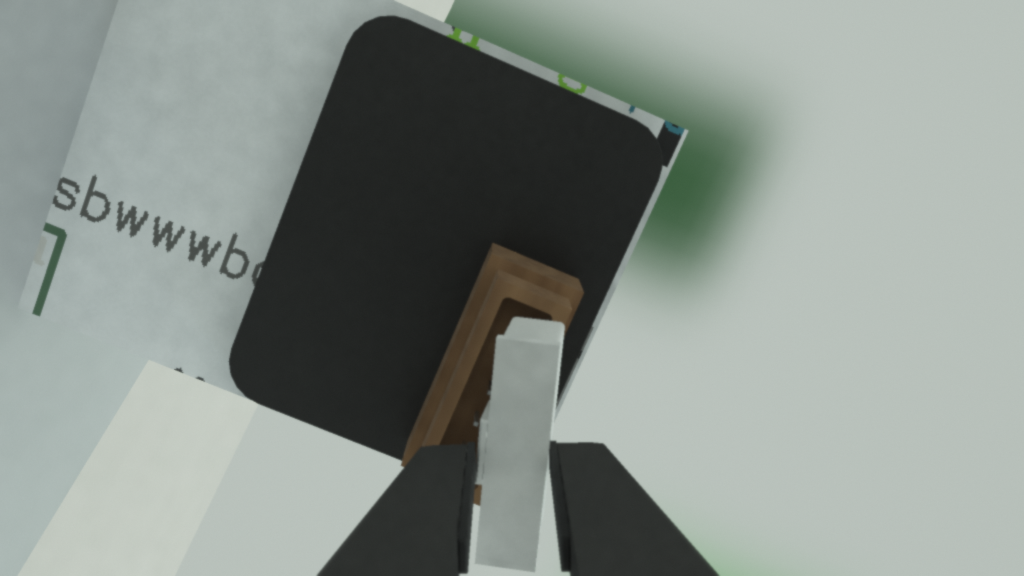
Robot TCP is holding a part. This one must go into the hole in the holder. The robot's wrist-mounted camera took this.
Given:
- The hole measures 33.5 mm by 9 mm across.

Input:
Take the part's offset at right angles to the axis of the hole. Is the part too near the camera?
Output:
No
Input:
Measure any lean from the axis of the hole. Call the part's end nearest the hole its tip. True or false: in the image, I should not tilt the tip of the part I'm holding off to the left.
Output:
False
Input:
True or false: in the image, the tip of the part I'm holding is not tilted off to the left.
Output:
True
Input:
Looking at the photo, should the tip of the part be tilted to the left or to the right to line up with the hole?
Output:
To the left.
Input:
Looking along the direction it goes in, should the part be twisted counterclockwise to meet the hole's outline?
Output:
No.
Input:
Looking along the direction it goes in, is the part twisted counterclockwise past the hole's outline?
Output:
Yes.
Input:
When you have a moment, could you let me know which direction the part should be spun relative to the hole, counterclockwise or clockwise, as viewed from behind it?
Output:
Clockwise
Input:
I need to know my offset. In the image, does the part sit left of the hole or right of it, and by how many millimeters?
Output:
Right of it, 6 mm
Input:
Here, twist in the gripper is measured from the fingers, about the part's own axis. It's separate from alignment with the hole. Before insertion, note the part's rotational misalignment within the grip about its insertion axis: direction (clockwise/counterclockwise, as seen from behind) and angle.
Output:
Clockwise, 6.6°
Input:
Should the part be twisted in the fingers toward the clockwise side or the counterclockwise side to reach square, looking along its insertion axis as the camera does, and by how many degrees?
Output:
the counterclockwise side, 6.6 degrees
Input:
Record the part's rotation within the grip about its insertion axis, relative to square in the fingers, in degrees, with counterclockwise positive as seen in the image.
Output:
-6.6°
